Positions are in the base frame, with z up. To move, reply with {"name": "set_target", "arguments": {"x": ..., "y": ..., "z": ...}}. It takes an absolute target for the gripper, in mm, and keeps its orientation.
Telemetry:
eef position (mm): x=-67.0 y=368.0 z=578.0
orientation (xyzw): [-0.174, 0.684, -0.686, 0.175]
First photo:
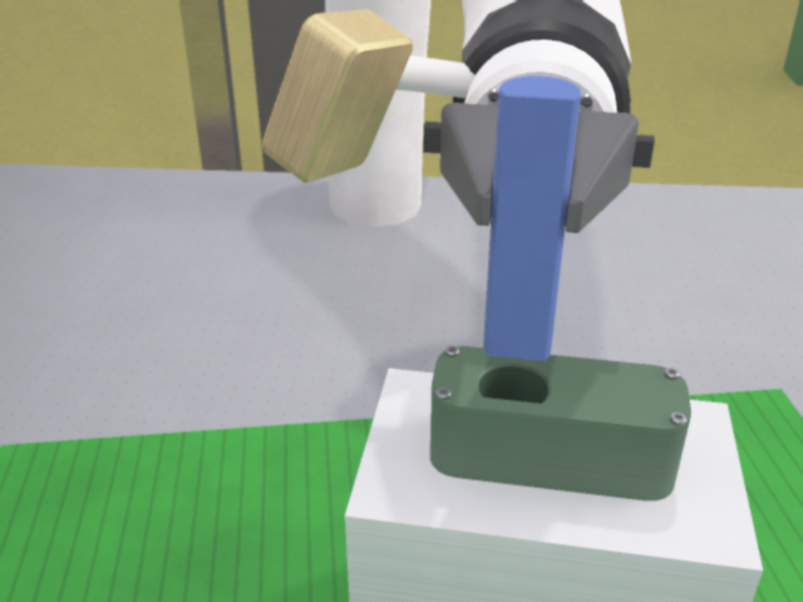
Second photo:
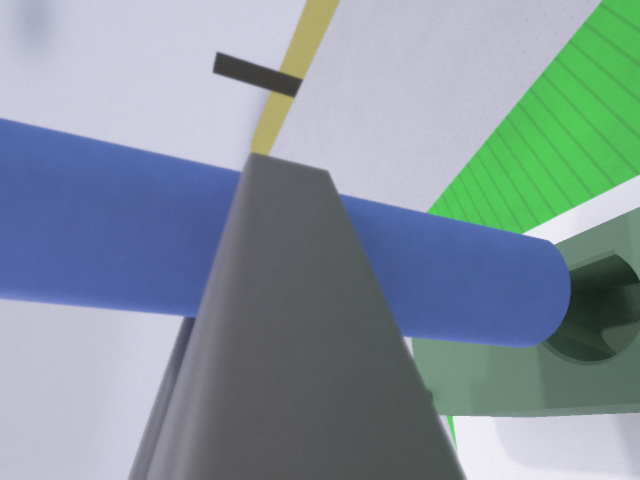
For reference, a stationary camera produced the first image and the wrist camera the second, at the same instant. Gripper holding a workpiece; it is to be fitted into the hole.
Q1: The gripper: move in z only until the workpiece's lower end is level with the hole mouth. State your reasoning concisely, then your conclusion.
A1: Now at x=-67.0 y=368.0 z=578.0
Move by x=0.0 y=0.0 z=-18.6
x: -67.0 + 0.0 = -67.0
y: 368.0 + 0.0 = 368.0
z: 578.0 - 18.6 = 559.4
Answer: {"name": "set_target", "arguments": {"x": -67.0, "y": 368.0, "z": 559.4}}

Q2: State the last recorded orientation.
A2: [-0.174, 0.684, -0.686, 0.175]
